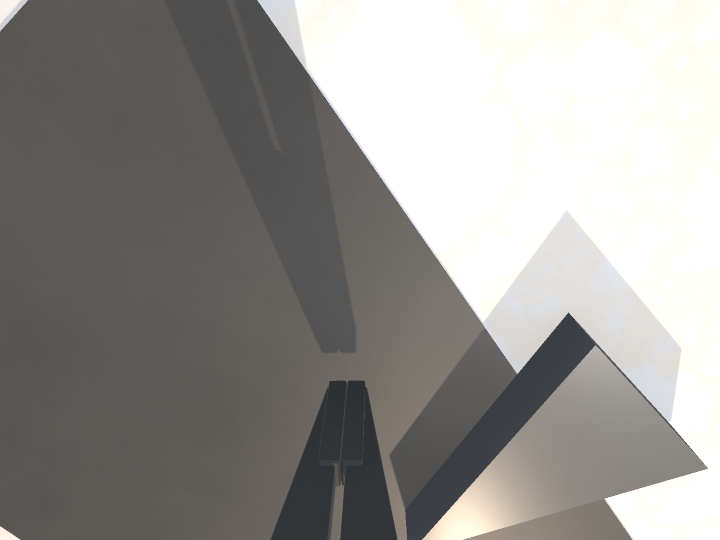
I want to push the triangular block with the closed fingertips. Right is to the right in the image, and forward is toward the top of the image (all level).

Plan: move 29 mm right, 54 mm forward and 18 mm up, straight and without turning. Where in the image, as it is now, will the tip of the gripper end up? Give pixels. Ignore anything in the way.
(474, 247)

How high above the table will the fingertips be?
25 mm

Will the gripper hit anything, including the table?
No

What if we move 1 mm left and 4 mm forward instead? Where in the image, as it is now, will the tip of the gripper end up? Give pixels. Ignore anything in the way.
(344, 380)

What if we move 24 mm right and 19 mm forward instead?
(431, 339)

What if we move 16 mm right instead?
(399, 392)

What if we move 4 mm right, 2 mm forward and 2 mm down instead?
(362, 381)

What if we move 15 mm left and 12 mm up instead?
(293, 418)
